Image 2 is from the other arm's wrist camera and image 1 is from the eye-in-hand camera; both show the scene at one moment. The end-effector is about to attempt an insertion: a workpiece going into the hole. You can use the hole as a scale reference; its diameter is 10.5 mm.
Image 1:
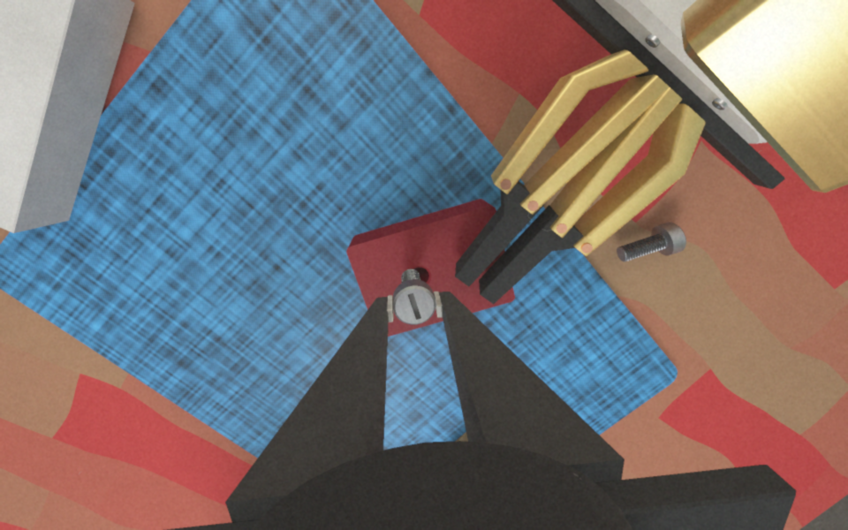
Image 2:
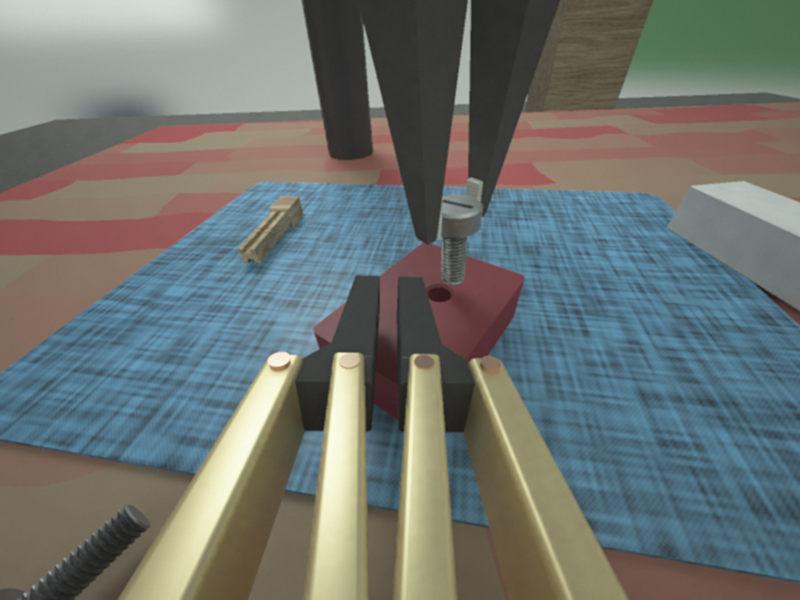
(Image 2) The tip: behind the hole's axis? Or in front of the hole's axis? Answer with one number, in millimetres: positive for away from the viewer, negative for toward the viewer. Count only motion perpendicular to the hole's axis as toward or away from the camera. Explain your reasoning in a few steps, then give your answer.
Image 2: tip at [452, 278], hole at [439, 292]
Image 1: tip at [410, 277], hole at [419, 276]
Let g be the gap along the axis, d the offset away from image 2's camera, and s the offset to the right in image 2
s ≈ 5.4 mm
In image 2 it looks 6.4 mm out along the axis: 0.77 g + 0.64 d - 0.02 s = 6.4
In image 1 it looks -4.9 mm across the axis (right is positive): -0.8 d - 0.6 s = -4.9
Solving: g = 6.7 mm, d = 2.1 mm
So: 2.1

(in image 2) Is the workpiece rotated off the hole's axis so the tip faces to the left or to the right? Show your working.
Tip at [452, 278]
30 mm back along its center line: [455, 213]
If it were straight, that would be at [458, 213]
The difference has a component of 3.0 px to the left
At about 2.74 px/mm, that's 3.0 / 2.74 = 1.1 mm
Its tail end leans asin(1.1 / 30) = 2° that way, so its tip points to the right
So: Right
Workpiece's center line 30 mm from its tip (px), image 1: [414, 302]
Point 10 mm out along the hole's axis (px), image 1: [420, 283]
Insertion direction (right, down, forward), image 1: [-0.06, -0.31, 0.95]
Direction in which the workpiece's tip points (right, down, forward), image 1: [-0.09, -0.33, 0.94]
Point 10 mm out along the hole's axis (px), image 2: [440, 274]
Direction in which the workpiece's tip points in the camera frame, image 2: [0.07, 0.75, 0.66]
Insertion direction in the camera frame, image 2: [0.03, 0.75, 0.66]
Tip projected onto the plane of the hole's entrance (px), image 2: [451, 290]
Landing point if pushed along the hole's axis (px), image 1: [410, 272]
